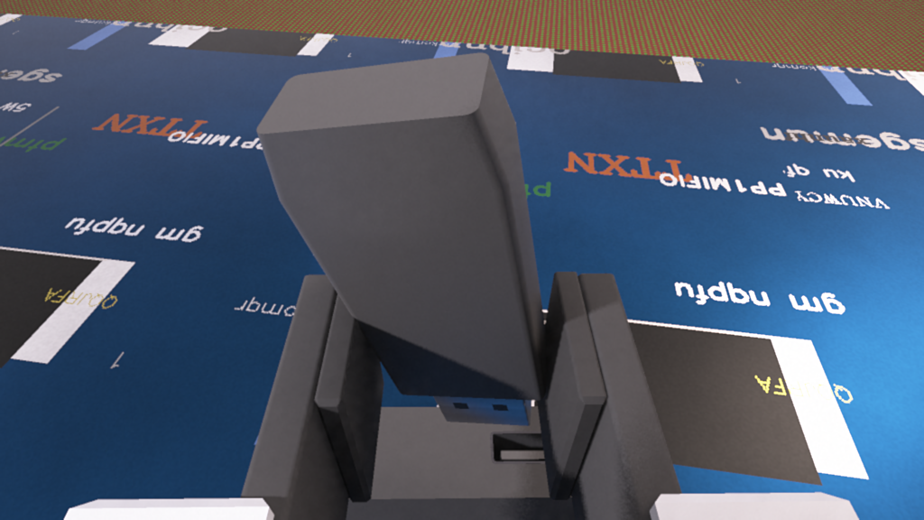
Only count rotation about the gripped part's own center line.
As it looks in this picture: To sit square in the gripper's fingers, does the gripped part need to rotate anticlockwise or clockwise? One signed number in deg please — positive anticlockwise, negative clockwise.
+9

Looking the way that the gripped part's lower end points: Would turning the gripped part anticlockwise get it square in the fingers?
yes

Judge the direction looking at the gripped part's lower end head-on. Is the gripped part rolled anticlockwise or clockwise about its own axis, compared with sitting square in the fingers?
anticlockwise
